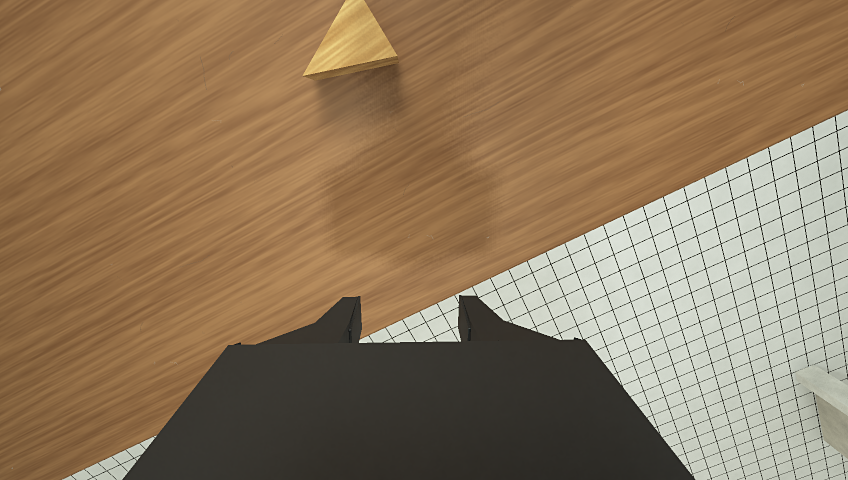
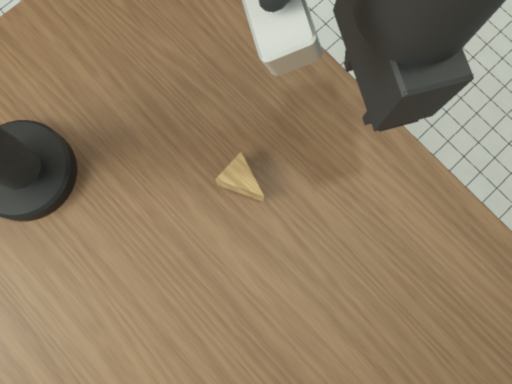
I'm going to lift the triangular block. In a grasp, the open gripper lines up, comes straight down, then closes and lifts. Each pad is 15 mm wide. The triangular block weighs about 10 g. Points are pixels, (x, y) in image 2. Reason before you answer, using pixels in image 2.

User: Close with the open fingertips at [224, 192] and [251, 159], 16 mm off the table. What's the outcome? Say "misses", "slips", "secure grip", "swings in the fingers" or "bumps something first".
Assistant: Way in: clear.
The fingers overlap it by 8 mm from their tips.
Width at the pads: 29 mm
Once gripped, the pads press on it about 20° from head-on.
Weight: about 10 g
Center of mass: [240, 178], 3 mm horizontally from the middle of where it's gripped
The pads can hold that.
Answer: secure grip
